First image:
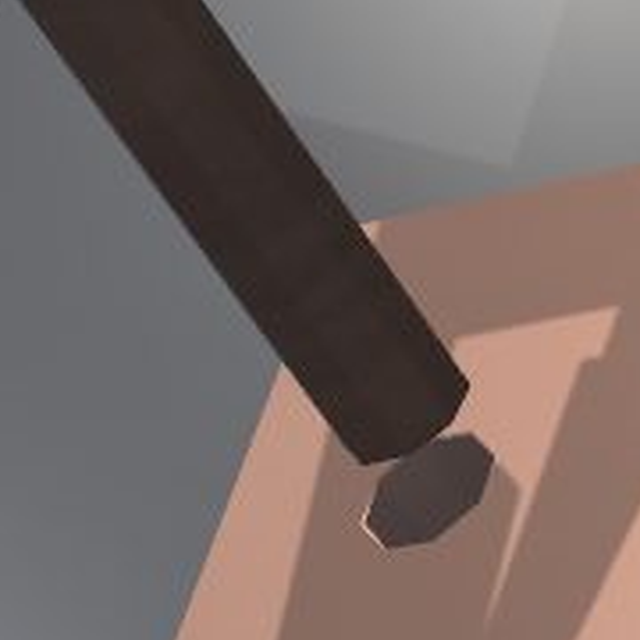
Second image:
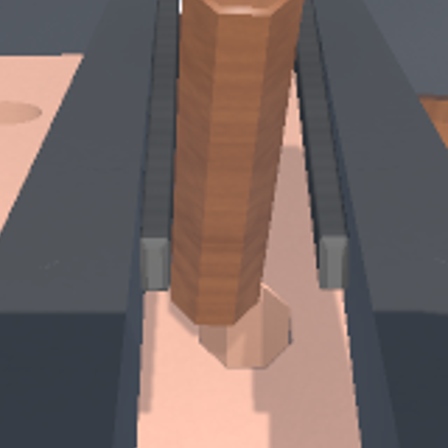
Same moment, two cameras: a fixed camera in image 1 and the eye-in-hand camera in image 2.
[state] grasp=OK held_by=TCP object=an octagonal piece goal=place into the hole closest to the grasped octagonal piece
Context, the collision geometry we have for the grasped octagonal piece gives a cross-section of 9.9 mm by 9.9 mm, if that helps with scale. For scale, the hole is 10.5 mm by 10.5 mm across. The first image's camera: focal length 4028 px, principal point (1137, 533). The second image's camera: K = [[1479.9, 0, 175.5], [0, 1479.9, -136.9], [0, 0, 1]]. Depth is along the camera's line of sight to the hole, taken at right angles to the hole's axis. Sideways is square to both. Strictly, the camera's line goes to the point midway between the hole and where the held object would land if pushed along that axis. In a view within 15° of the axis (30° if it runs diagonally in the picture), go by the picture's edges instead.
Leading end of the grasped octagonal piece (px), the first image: (410, 419)
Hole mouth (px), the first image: (427, 490)
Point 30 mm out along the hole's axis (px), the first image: (204, 223)
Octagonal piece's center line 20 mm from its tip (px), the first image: (263, 213)
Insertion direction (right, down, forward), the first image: [0.41, 0.62, 0.67]
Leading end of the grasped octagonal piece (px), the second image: (214, 284)
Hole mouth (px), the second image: (245, 324)
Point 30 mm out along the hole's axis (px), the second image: (246, 165)
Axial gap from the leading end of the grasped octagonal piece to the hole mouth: 7.8 mm
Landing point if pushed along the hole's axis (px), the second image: (214, 322)
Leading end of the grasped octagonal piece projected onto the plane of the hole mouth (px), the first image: (465, 486)
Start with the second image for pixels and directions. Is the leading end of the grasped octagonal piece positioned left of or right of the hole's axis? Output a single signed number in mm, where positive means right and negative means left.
-3.5
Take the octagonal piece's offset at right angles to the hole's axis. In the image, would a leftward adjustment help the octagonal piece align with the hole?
No
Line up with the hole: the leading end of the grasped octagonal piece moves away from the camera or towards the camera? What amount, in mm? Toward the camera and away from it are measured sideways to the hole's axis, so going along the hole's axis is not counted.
0.3 mm towards
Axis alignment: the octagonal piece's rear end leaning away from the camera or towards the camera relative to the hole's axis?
Towards
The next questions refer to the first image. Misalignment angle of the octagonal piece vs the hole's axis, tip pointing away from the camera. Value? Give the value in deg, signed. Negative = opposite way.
-8.0
